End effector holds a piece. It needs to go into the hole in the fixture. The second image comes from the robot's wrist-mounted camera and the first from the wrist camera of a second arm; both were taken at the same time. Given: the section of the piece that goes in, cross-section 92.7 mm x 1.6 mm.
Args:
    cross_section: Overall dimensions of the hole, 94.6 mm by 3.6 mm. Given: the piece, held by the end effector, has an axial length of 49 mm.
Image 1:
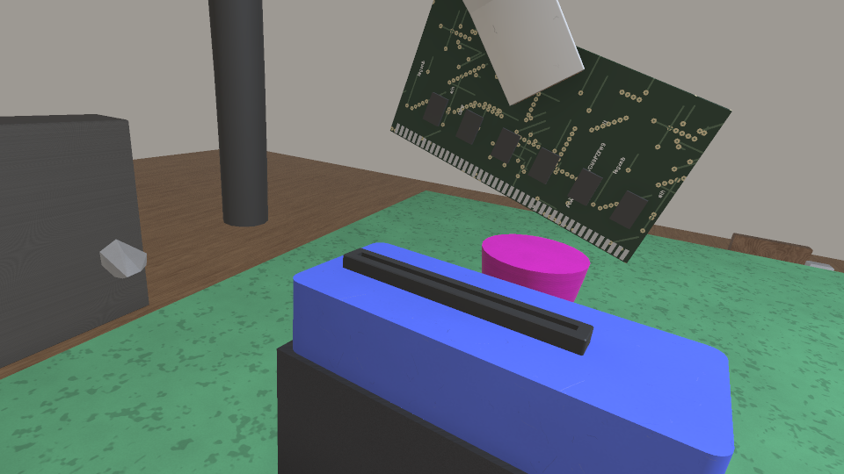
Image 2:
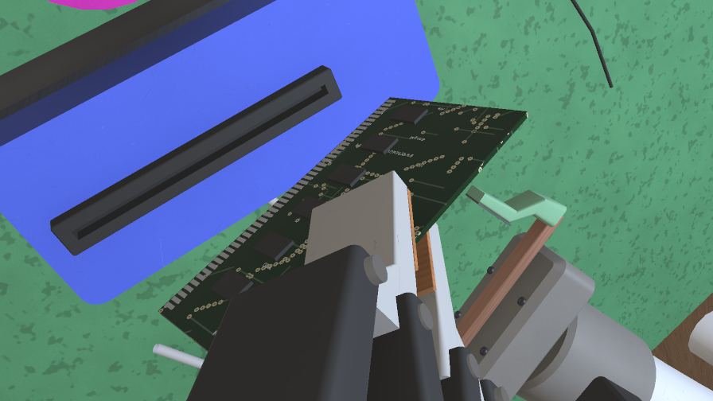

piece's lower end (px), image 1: (497, 190)
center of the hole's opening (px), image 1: (454, 286)
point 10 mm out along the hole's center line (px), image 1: (457, 262)
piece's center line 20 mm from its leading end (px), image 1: (523, 135)
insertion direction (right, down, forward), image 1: [-0.10, 0.94, 0.33]
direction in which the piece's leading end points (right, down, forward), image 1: [-0.34, 0.82, 0.46]
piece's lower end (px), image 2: (289, 192)
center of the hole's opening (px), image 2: (207, 158)
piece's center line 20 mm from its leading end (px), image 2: (335, 207)
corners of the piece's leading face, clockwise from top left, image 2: (164, 303), (385, 101), (386, 105), (168, 307)
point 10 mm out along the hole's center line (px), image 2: (215, 168)
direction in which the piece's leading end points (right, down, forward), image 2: [-0.68, -0.21, 0.70]
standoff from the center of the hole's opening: 41.4 mm
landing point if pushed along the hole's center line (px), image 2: (246, 148)
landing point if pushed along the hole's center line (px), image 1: (480, 299)
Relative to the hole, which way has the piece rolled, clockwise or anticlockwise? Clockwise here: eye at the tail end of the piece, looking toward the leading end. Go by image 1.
anticlockwise
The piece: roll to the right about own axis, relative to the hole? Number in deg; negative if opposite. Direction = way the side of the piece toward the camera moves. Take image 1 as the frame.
2
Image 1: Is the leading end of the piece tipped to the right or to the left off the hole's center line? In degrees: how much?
16° left
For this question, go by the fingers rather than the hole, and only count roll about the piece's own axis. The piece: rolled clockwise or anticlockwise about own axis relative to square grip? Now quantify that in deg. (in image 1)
12° clockwise
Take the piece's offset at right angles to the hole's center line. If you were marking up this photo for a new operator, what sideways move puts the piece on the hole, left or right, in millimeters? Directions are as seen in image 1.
Left, 10.2 mm
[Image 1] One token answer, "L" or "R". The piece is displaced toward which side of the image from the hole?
R
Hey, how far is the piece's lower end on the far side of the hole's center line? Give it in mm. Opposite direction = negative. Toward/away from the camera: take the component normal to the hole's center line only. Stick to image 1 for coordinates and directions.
-8.4
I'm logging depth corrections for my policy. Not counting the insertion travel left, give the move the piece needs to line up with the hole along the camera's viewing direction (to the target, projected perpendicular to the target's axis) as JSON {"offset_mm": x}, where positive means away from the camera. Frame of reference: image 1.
{"offset_mm": 8.4}
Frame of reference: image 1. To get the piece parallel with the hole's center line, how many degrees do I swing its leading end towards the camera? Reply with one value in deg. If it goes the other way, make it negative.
7
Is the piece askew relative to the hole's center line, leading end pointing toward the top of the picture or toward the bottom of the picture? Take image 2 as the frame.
down
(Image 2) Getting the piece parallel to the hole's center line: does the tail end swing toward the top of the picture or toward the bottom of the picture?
down
